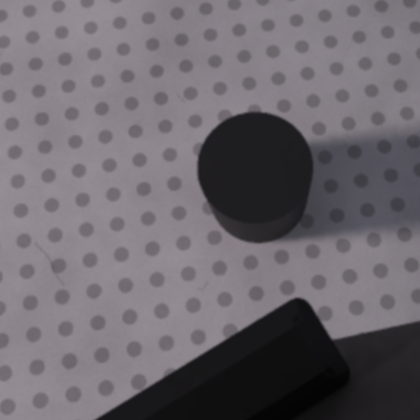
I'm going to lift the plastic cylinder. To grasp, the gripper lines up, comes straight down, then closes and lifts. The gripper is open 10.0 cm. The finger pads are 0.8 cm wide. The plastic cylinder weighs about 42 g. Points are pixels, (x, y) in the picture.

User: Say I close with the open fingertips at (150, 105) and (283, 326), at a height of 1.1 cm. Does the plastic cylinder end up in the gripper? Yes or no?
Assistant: No
